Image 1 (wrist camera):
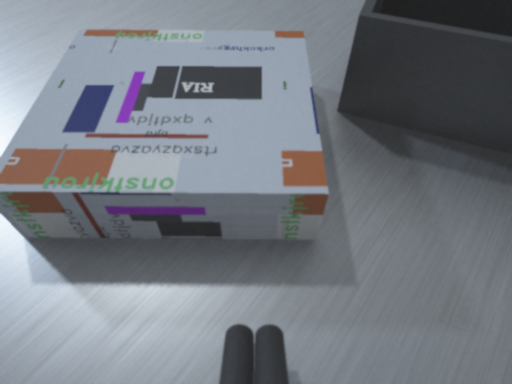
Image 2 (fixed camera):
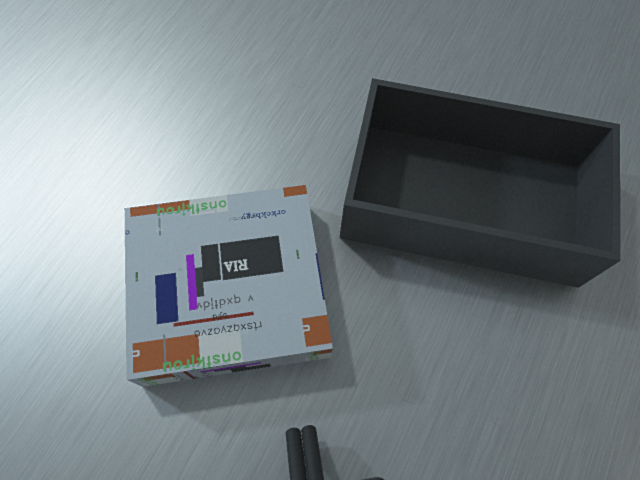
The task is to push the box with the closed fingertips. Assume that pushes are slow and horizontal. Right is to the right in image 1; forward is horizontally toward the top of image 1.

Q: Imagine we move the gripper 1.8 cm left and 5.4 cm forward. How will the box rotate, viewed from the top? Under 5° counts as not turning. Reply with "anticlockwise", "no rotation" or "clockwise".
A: no rotation

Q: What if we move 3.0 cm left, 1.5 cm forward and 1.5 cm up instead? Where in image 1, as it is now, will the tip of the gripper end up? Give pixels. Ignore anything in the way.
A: (141, 261)

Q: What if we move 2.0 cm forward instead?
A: (254, 270)

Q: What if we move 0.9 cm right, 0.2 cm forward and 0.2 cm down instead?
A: (287, 332)
